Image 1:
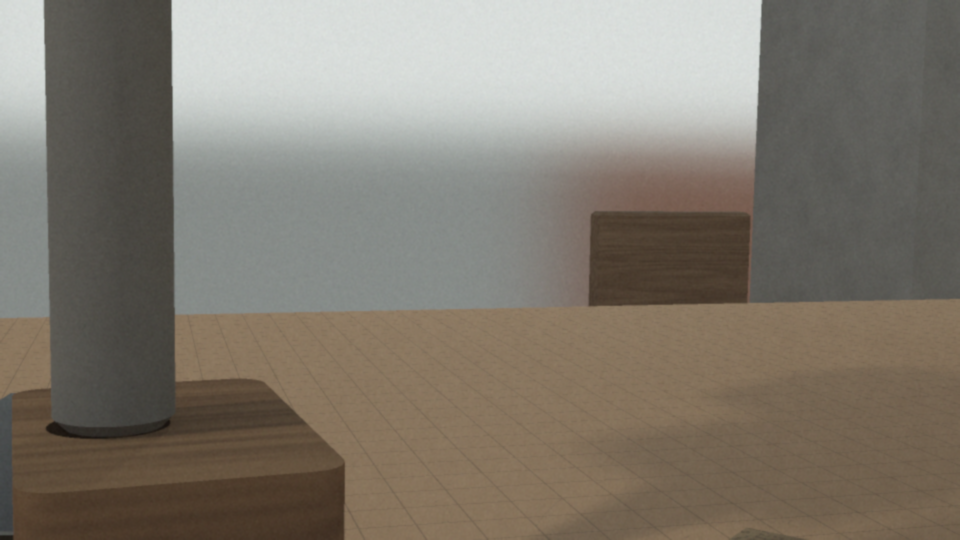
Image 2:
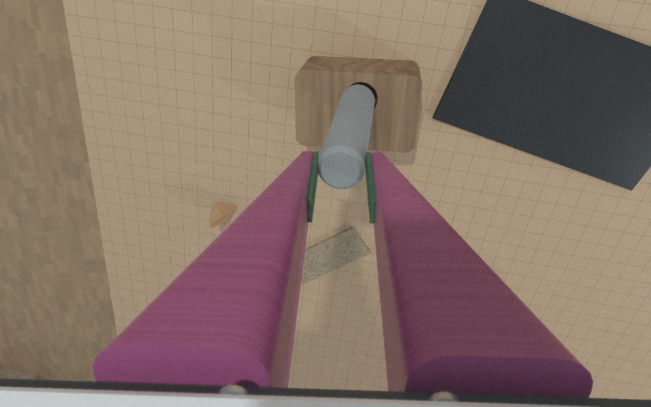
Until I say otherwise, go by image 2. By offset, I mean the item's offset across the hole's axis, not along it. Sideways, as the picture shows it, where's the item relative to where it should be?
Too far left

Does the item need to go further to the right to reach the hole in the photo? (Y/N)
Y

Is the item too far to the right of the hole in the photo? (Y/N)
N

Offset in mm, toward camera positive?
-1.1 mm

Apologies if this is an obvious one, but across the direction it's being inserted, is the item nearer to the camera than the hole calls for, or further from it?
further

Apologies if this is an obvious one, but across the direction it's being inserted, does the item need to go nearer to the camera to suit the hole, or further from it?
nearer
